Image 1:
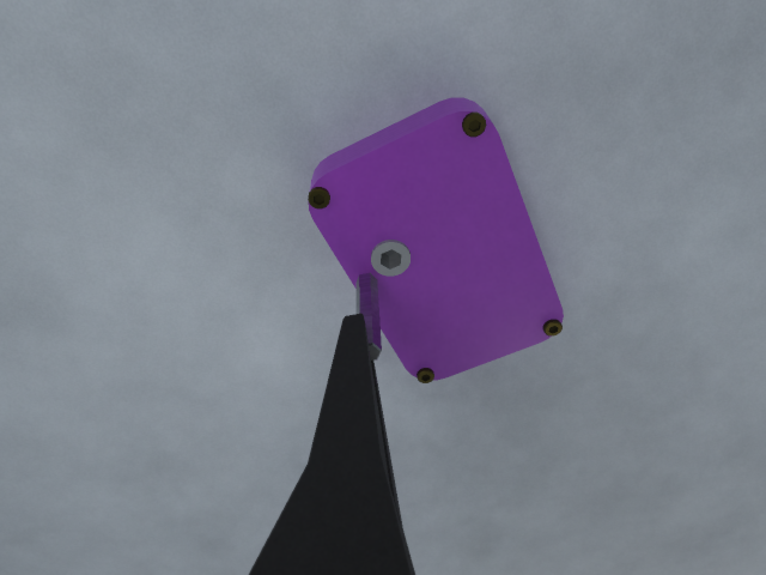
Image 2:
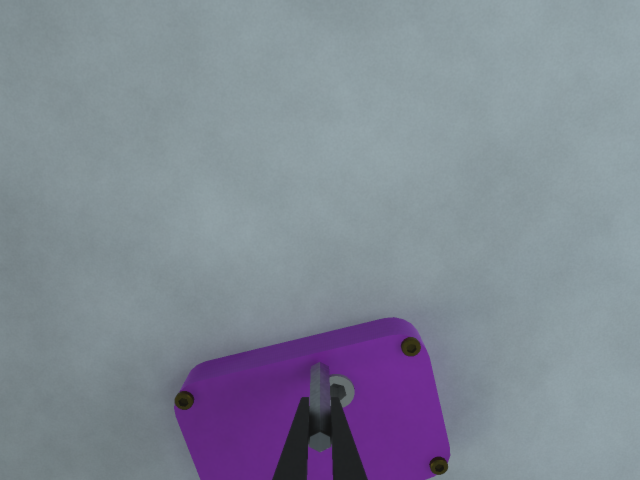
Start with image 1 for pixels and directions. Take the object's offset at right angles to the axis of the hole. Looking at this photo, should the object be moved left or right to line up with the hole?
It should be moved right.
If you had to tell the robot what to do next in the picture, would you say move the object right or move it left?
I'd say move it right.
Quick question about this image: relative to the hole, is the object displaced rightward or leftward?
It's displaced leftward.
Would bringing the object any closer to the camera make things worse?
No
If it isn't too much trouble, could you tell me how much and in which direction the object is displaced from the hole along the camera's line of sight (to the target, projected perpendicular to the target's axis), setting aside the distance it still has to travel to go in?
6.8 mm away from the camera
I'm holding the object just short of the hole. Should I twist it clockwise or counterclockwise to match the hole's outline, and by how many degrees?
Counterclockwise, 15 degrees.
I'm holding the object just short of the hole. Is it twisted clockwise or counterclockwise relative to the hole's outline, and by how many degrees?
Clockwise, 15 degrees.
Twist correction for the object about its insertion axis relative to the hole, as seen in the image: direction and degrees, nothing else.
counterclockwise 15°
